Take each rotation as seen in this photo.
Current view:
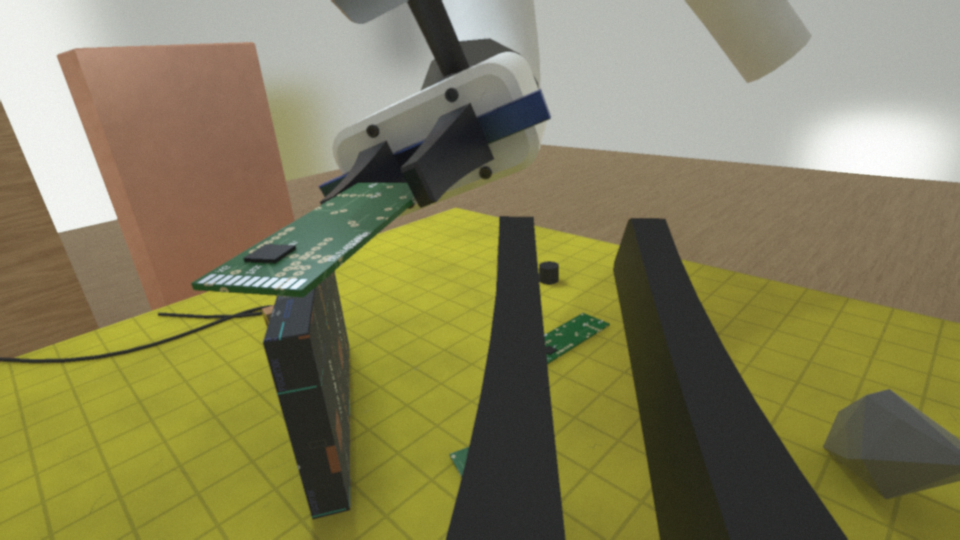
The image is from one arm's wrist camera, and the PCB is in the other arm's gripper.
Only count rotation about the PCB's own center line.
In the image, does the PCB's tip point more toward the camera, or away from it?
Toward
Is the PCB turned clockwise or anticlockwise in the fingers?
Clockwise
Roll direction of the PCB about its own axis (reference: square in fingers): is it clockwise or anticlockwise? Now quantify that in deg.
Clockwise, 19.7°
